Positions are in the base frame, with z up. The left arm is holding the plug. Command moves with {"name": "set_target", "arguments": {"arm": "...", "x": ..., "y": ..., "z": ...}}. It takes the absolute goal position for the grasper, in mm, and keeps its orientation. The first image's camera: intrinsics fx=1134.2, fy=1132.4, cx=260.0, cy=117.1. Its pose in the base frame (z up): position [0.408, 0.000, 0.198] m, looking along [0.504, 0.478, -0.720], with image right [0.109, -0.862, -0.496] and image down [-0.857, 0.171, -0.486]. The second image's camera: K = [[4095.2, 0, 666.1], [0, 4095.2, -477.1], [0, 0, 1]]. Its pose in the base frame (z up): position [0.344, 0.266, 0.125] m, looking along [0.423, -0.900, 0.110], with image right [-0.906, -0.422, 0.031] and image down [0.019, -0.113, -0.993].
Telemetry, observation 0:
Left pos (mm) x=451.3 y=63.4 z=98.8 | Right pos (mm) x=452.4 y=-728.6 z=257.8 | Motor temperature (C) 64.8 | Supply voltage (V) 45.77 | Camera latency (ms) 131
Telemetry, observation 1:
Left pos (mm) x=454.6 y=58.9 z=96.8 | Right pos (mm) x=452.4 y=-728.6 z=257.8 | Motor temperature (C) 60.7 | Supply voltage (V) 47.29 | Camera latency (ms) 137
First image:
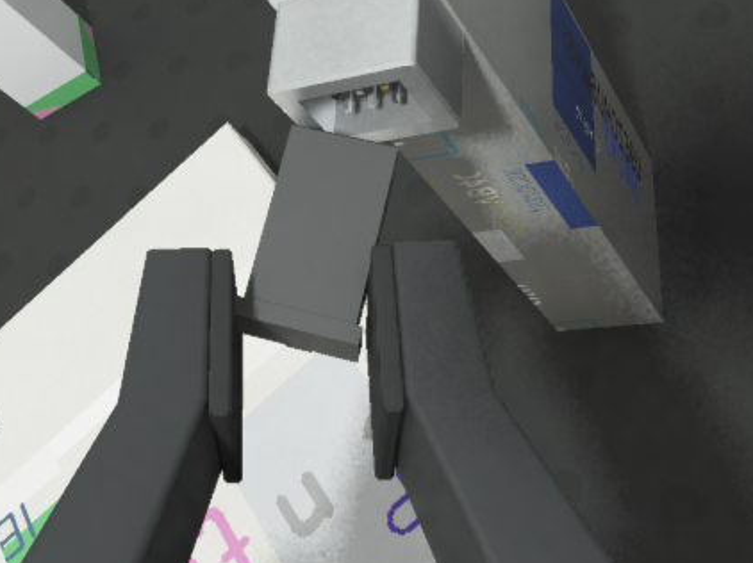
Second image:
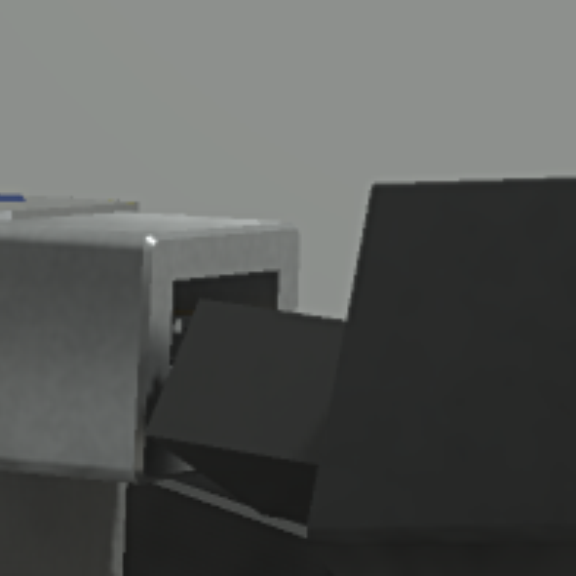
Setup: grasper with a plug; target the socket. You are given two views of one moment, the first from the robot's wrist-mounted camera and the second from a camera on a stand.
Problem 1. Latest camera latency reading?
137 ms

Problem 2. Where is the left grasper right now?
x=454.6 y=58.9 z=96.8
